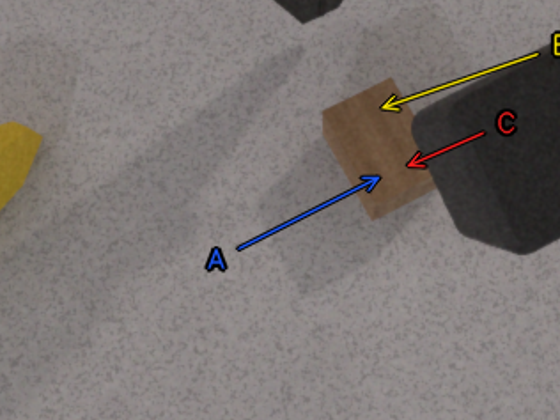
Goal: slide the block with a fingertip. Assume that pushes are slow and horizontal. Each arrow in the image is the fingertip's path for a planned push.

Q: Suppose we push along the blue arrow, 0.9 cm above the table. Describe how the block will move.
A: It slides, and turns counterclockwise by about 30° (seen from above).
